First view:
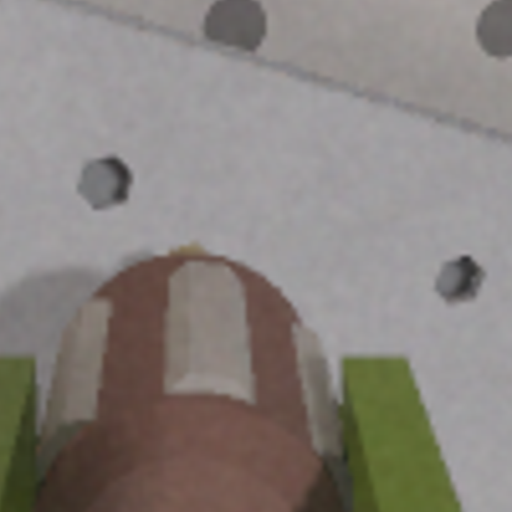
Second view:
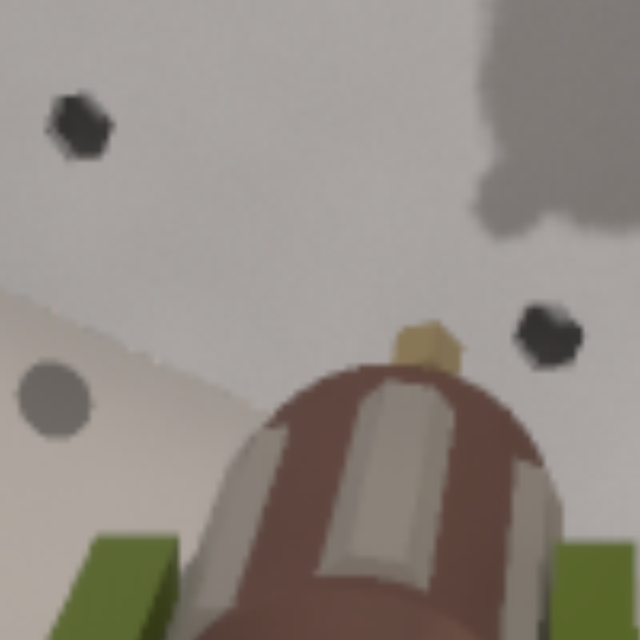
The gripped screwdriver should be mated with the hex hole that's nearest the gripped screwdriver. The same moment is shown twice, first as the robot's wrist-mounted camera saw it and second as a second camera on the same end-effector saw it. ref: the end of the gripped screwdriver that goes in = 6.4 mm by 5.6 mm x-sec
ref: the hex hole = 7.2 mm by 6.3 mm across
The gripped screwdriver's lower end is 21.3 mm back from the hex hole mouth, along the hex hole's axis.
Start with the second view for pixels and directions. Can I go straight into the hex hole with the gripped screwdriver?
No. Tilt the gripped screwdriver's rear end 14° to the left and 5° toward the top of the picture, pivoting on its leading end. Roll it 4° clockwise, as seen from its rear end. Move the gripped screwdriver 0.47 cm to the right and 0.35 cm toward the bottom of the picture. Then push it straight in.
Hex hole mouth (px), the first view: (105, 183)
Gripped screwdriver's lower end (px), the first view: (188, 268)
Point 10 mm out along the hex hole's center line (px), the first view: (123, 209)
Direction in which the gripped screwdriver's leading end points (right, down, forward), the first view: [0.00, -0.29, 0.96]
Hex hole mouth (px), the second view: (547, 337)
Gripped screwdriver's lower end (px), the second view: (426, 353)
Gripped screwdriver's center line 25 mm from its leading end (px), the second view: (404, 465)
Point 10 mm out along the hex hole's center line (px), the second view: (517, 364)
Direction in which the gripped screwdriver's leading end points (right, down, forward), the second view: [-0.01, -0.32, 0.95]
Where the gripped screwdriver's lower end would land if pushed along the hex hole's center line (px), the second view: (498, 297)
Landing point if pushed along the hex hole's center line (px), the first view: (144, 207)
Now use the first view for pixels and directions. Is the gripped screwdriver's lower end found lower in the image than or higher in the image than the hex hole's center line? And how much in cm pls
0.34 cm lower
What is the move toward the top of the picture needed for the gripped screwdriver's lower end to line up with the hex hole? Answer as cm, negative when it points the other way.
0.34
